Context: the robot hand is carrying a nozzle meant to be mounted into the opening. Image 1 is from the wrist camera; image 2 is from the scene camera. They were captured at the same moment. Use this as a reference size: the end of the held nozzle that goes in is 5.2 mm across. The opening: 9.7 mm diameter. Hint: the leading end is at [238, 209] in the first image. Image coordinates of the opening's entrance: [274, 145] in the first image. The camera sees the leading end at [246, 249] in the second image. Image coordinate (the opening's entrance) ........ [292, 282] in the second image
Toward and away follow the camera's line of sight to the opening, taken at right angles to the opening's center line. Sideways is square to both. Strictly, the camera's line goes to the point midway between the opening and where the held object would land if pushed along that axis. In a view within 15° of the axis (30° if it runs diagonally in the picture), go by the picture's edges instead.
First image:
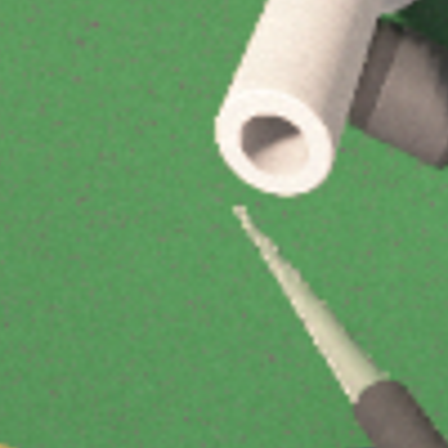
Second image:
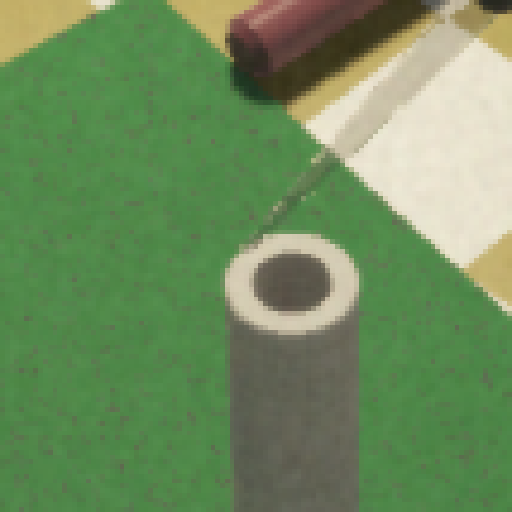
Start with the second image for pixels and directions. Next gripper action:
Tilt the nozzle's rear end 31° to the left and 5° further from the camera, pivoting on its leading end. Shift the nozzle 5.3 mm to the right and 2.8 mm further from the camera. Then guide it straight in.
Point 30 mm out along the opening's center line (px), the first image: [227, 272]
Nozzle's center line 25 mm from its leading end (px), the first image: [299, 292]
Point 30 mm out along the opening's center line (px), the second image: [288, 106]
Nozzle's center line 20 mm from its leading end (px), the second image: [333, 156]
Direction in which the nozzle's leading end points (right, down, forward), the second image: [-0.50, 0.63, 0.60]
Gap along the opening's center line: 9.2 mm
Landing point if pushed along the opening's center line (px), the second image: [248, 301]
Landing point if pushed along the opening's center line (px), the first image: [252, 172]
